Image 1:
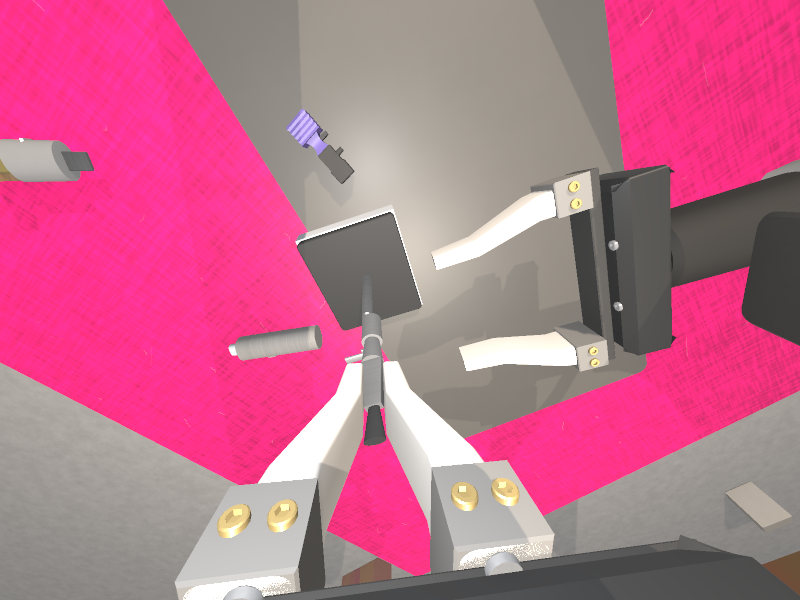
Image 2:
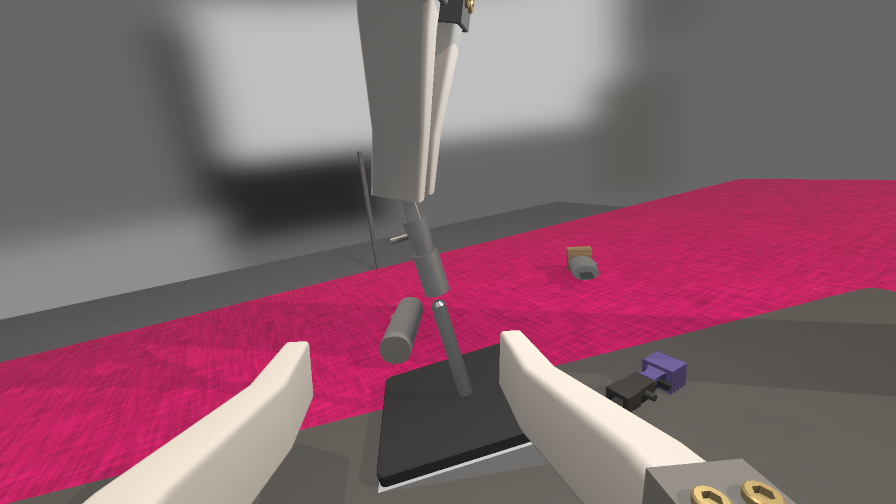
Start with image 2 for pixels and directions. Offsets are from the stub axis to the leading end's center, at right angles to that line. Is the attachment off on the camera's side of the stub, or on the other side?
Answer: the camera's side

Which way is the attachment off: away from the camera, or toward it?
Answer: toward

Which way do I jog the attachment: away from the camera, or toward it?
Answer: away

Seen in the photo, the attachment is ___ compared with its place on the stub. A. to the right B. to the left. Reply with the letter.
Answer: A

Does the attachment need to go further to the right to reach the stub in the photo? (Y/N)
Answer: N
